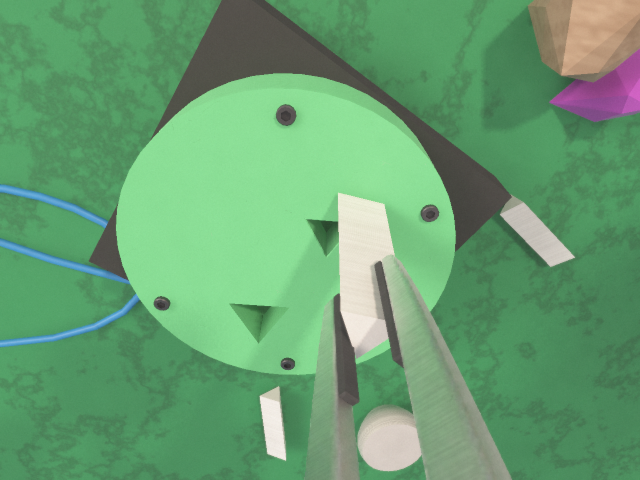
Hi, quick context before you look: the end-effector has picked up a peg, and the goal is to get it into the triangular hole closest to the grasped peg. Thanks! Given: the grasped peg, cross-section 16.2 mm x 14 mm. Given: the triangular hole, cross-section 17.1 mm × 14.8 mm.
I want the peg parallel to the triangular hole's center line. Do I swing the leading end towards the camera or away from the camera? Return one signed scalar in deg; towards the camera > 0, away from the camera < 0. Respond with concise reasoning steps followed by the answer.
If it were straight, the peg would be seen about 28° from end-on
It's seen about 30° from end-on
Its rear end leans 30 - 28 = 2° away from the camera, so its leading end points towards the camera
Answer: -2
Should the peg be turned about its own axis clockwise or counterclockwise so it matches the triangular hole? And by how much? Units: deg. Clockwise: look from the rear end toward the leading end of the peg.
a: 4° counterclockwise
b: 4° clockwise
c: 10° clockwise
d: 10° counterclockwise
d
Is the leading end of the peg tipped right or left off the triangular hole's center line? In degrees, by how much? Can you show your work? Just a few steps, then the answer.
Leading end at x=357, y=210
50 mm back along its center line: x=366, y=310
If it were straight, that would be at x=370, y=306
The difference has a component of 4.6 px left
At about 4.11 px/mm, that's 4.6 / 4.11 = 1.1 mm
Its rear end leans asin(1.1 / 50) = 1° that way, so its leading end points right
Answer: right, 1°
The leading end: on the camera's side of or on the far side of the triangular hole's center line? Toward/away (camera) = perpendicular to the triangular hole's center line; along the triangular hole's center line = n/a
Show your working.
Leading end at x=357, y=210, triangular hole at x=329, y=233
Gap along the axis ≈ 1.4 mm
Pushed straight in, it lands at x=356, y=208
Its miss has a component of 23.1 px towards the camera
Scale that way ≈ 2.51 px/mm
Offset = 23.1 / 2.51 = 9.2 mm
Answer: camera's side
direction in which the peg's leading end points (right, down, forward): [0.02, -0.56, 0.83]
